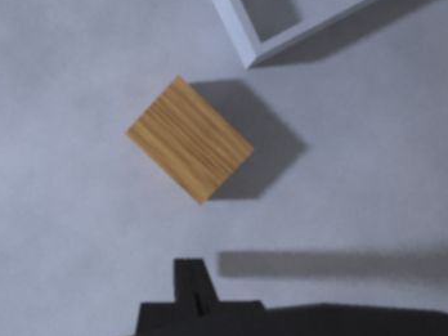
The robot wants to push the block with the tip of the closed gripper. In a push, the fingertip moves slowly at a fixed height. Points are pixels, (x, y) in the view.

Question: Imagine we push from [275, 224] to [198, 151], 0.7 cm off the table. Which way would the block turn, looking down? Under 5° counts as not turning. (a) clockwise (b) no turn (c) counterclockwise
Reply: b
